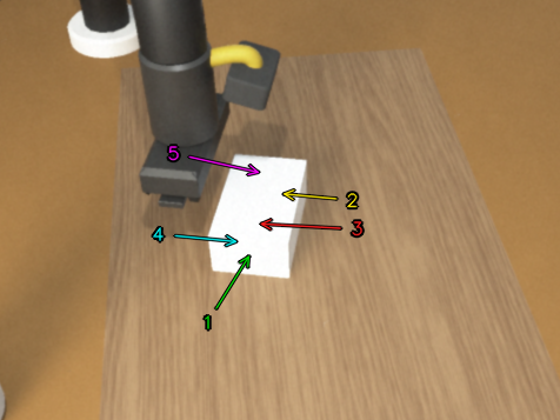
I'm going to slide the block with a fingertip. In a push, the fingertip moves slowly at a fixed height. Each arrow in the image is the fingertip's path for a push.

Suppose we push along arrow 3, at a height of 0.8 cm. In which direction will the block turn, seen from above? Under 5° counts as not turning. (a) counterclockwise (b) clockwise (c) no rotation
c
